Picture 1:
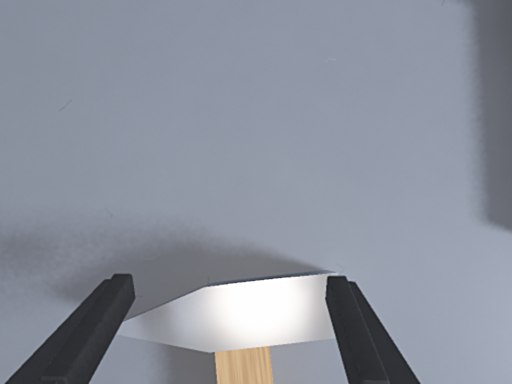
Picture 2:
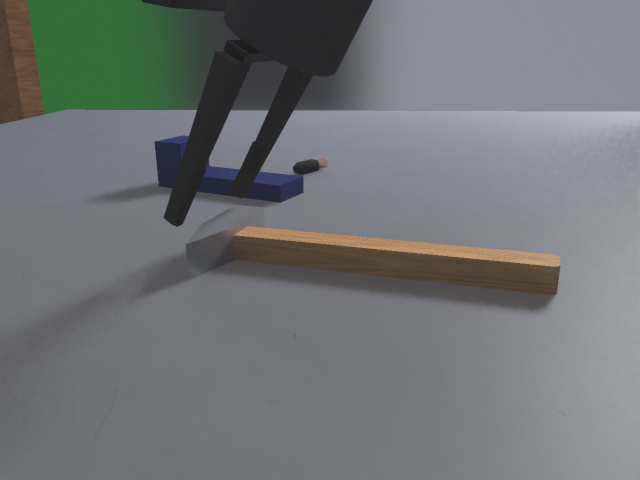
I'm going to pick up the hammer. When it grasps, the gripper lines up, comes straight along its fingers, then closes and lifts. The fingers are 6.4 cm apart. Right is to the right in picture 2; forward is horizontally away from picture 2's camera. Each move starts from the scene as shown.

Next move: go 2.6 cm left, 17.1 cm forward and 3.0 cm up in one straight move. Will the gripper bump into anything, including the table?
No

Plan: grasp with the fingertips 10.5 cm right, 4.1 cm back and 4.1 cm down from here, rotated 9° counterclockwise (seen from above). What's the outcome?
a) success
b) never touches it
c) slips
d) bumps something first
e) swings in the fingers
d

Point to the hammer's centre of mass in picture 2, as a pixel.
(246, 238)

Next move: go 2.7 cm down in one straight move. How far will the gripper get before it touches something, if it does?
About 0.7 cm

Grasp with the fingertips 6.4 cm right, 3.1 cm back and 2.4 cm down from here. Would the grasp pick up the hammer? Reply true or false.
true

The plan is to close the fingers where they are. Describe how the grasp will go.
The fingers miss it, and close on air.

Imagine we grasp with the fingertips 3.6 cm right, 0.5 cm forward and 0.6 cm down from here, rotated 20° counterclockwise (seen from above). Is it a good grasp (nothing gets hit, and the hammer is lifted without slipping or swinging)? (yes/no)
no

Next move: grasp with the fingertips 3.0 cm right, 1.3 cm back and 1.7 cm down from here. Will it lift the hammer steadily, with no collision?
Yes

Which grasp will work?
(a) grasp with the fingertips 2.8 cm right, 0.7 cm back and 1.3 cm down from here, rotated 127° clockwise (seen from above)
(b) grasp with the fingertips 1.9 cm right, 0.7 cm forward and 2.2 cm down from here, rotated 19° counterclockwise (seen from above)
(b)

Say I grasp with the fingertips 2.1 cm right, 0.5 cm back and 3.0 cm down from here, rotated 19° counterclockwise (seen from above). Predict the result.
A finger hits the hammer on the way in.
